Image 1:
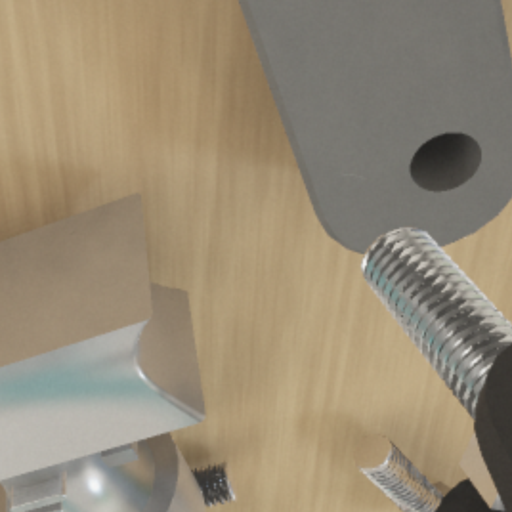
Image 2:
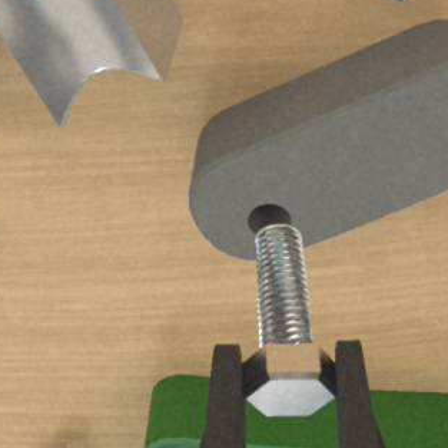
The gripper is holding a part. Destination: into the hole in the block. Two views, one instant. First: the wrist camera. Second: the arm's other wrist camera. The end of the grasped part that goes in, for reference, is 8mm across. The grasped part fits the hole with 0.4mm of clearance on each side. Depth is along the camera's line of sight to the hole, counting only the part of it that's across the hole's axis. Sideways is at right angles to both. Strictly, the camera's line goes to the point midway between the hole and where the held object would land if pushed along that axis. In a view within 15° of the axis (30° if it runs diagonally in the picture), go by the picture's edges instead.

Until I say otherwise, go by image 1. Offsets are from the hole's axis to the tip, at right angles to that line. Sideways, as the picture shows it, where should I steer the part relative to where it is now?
Further right
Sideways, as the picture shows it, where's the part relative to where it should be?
Too far left
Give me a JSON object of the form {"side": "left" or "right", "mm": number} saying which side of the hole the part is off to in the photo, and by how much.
{"side": "left", "mm": 10}
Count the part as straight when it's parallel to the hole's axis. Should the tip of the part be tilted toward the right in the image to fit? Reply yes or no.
yes
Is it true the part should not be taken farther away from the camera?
No
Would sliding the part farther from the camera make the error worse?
No
